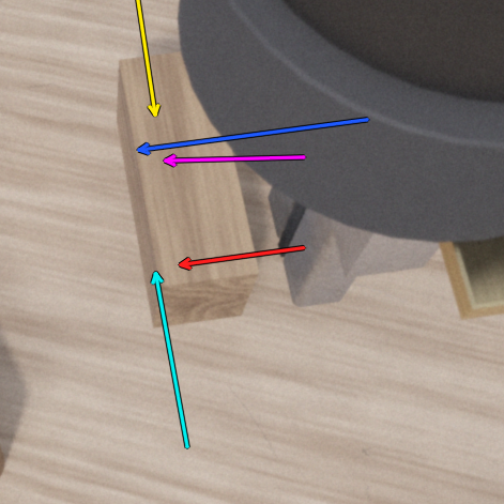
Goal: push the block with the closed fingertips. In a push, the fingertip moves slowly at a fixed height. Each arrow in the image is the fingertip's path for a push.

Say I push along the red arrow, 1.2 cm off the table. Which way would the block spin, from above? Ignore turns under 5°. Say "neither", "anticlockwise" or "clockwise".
clockwise
